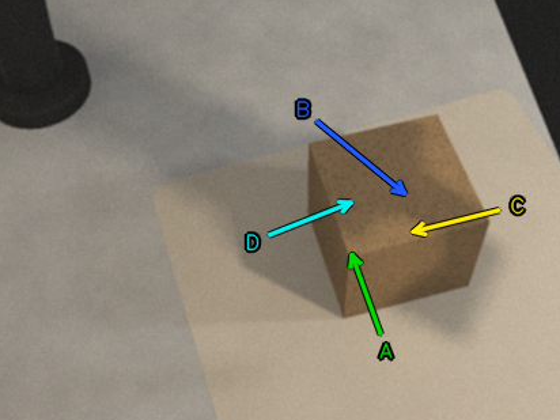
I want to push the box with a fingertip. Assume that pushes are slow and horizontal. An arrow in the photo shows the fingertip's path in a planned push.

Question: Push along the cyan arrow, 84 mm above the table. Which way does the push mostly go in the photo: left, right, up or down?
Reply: right

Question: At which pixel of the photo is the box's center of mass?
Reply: (390, 216)

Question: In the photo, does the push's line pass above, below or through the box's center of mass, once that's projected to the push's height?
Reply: Through it

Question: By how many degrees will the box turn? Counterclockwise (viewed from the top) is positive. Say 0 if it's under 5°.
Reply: 0
